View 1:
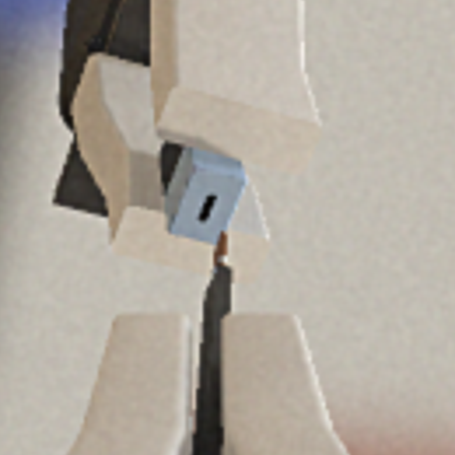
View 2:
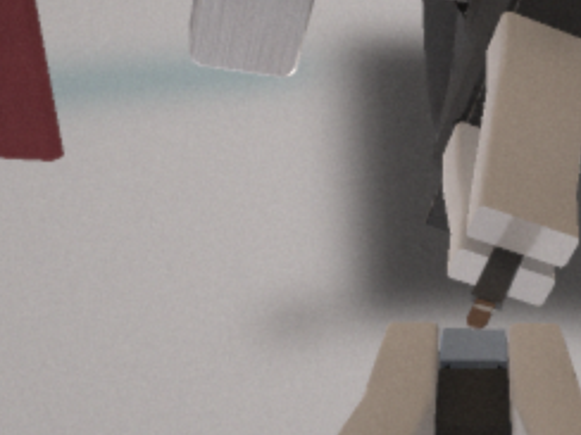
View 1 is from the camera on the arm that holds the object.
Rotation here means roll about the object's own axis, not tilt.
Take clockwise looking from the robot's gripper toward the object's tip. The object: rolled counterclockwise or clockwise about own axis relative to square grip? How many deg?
16° clockwise
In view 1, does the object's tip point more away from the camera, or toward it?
away
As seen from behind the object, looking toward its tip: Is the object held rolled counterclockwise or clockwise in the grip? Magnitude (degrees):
16° clockwise
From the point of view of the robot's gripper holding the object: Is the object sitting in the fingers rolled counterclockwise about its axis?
no
